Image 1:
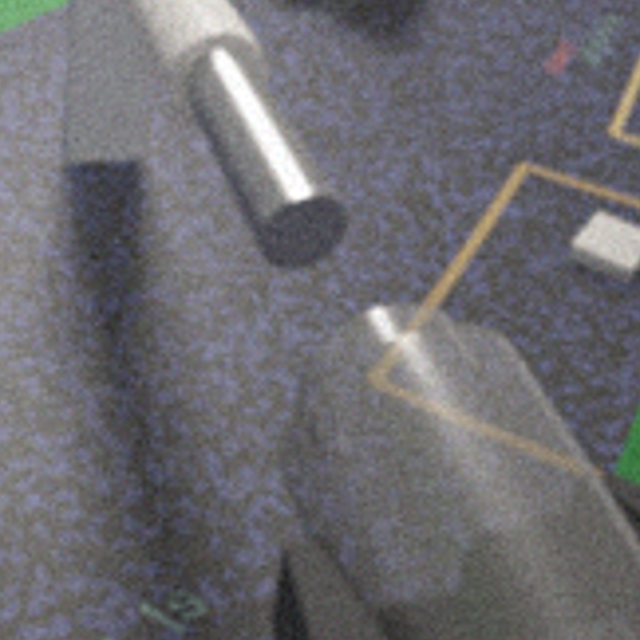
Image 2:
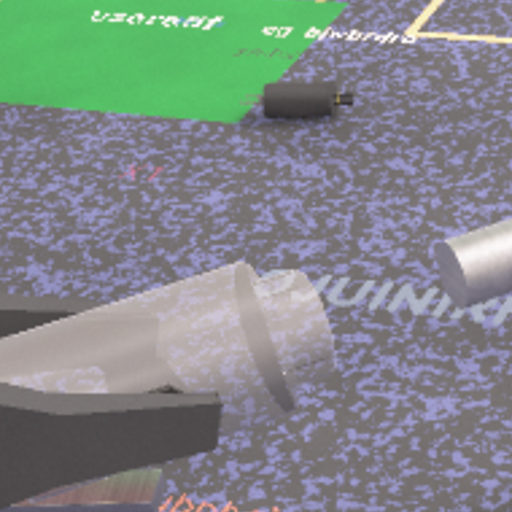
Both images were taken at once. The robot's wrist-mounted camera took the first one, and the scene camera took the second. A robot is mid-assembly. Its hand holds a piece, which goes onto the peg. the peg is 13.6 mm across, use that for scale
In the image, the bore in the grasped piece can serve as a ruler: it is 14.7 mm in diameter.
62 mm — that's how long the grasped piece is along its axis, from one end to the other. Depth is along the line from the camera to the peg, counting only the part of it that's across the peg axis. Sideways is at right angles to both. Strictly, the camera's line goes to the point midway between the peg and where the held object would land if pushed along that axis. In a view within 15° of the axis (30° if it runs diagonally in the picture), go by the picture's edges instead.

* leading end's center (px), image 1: (375, 368)
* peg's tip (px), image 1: (303, 233)
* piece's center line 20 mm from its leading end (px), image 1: (435, 485)
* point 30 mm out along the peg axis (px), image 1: (377, 370)
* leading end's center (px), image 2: (313, 322)
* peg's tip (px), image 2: (451, 275)
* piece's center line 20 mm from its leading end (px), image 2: (215, 355)
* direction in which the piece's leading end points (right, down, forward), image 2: [0.90, -0.35, 0.27]
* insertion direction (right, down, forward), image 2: [0.90, -0.35, 0.27]
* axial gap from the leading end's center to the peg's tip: 29.5 mm
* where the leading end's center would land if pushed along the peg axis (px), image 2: (451, 275)
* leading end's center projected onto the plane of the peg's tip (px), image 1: (303, 233)
